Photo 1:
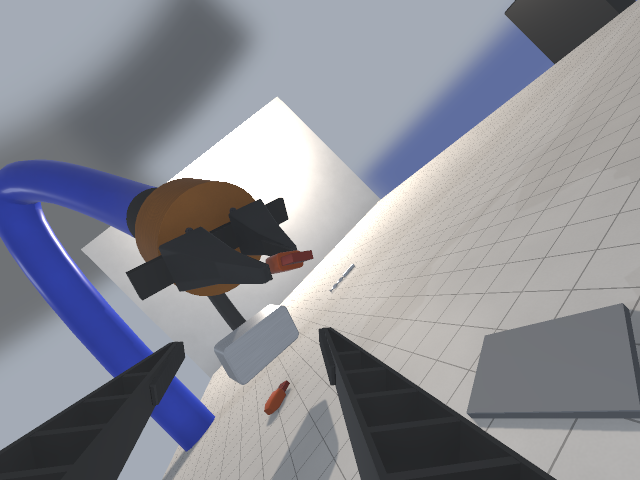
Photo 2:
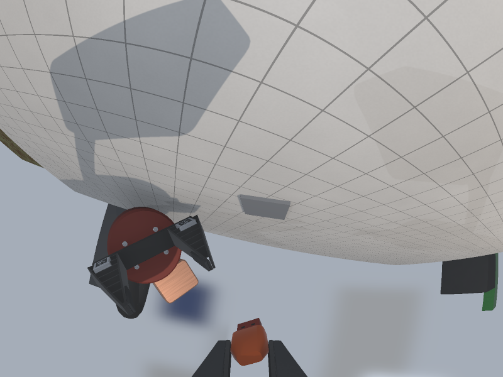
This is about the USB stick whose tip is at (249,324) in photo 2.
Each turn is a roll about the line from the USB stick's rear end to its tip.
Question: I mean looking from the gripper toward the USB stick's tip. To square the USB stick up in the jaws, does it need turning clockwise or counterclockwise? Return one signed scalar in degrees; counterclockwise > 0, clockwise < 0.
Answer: -21
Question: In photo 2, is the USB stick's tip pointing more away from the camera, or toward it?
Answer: Away
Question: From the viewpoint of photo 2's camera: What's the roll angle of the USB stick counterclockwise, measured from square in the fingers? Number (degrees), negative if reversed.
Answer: +21
